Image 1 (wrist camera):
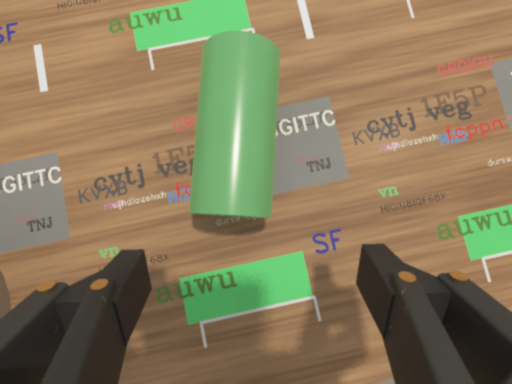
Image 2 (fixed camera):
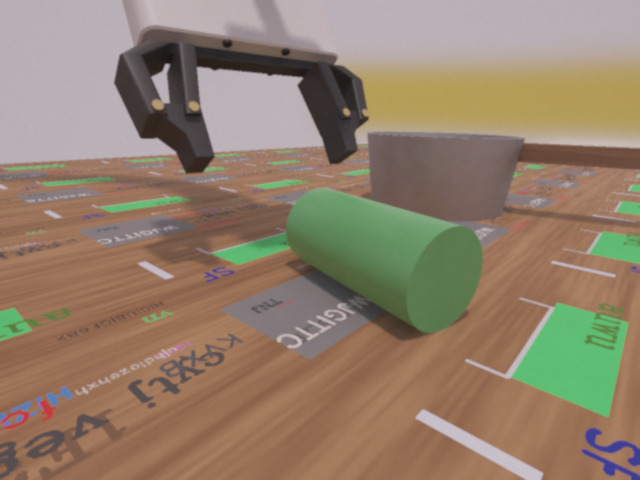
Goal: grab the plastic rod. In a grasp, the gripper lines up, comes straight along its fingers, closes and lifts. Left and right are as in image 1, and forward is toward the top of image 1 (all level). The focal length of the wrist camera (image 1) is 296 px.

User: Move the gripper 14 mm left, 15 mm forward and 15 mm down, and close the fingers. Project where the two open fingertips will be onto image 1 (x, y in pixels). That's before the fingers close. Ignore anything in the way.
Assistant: (130, 227) and (312, 223)

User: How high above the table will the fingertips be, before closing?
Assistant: 36 mm

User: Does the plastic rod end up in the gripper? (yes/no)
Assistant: no
